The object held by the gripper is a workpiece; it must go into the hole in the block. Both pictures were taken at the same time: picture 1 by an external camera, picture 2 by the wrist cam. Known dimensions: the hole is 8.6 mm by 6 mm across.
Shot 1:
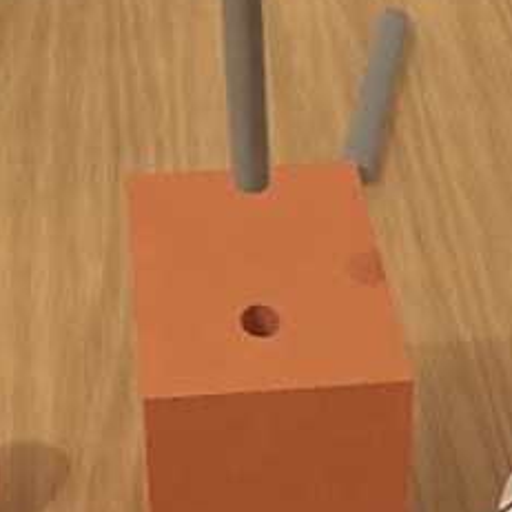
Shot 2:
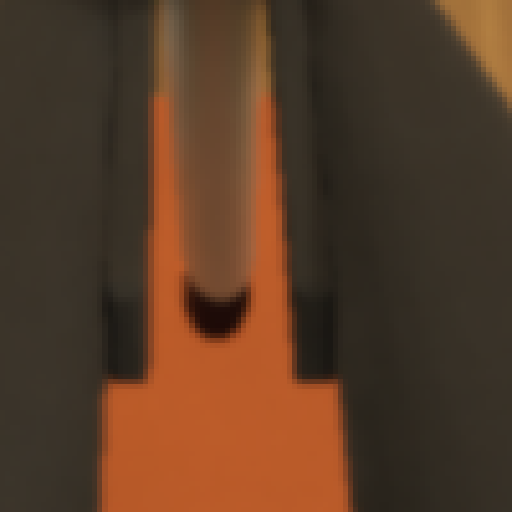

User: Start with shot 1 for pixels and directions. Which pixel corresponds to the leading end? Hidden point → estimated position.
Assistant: x=250, y=177
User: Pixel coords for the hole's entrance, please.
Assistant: x=260, y=320
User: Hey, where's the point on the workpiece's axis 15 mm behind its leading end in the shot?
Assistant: x=245, y=91
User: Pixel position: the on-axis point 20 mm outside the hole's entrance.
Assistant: x=259, y=210
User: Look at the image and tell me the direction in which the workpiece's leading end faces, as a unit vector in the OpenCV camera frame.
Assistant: [0.06, 0.81, 0.59]
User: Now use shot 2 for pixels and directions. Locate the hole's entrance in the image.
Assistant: x=215, y=290
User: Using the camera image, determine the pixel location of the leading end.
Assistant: x=217, y=244
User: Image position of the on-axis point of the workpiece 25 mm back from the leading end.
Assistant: x=214, y=148
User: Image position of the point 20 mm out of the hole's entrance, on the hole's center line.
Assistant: x=205, y=238
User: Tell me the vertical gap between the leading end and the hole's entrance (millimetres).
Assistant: 24.9 mm
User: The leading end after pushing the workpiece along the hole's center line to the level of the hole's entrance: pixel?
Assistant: x=228, y=309
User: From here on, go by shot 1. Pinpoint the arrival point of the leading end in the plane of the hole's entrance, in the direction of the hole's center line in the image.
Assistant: x=252, y=314
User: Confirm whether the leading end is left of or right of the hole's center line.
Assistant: left
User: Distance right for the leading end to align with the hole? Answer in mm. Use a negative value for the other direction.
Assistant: 1.2
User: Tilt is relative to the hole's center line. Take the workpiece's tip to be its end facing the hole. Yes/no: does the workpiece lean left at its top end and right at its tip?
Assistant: yes
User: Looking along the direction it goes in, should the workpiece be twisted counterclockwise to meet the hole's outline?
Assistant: No.
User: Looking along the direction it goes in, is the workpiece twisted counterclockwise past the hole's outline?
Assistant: Yes.
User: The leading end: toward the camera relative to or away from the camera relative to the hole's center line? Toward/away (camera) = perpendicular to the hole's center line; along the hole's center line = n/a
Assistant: away
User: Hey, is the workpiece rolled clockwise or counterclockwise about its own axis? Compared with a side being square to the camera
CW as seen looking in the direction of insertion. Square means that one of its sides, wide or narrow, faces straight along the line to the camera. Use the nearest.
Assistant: counterclockwise
